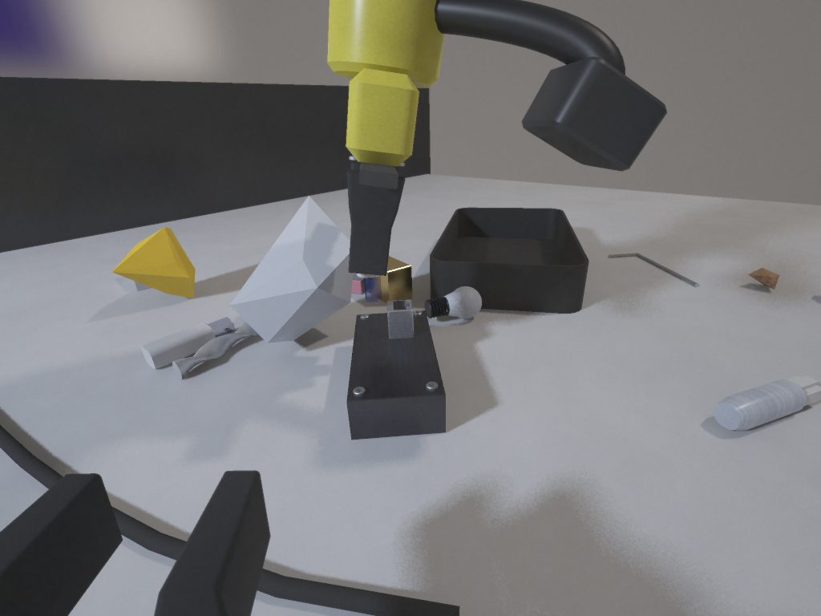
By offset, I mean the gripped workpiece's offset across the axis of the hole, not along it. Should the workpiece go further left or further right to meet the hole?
right
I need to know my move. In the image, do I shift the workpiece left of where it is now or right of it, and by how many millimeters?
Right of it, 15.0 mm
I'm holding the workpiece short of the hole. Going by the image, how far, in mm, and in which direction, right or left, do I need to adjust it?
15.0 mm, right
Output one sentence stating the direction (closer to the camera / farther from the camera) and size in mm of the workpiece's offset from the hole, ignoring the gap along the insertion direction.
The workpiece is 2.1 mm farther from the camera.
